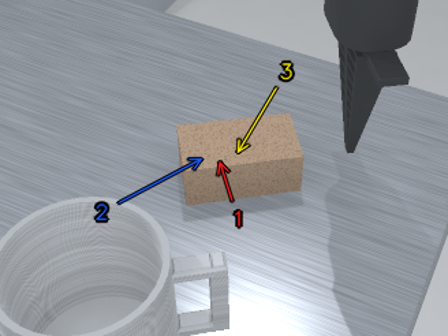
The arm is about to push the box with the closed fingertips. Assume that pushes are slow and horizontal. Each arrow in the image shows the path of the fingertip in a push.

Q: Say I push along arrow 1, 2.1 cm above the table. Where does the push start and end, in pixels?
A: From (232, 200) to (220, 162)

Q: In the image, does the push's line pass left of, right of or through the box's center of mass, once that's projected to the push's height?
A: Left of it

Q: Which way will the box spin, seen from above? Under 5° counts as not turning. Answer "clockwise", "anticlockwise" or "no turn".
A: clockwise
